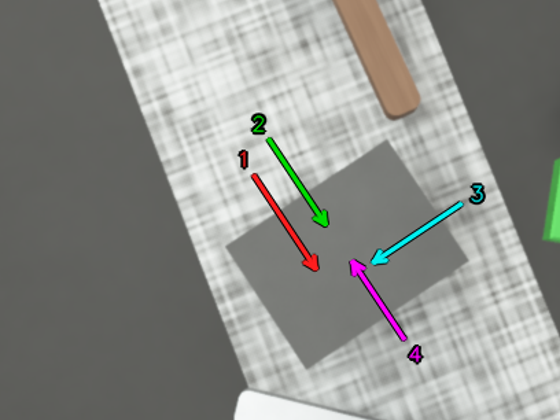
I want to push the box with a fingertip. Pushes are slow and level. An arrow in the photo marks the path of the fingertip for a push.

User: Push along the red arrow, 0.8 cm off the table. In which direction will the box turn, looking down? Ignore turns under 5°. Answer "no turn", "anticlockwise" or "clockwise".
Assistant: anticlockwise
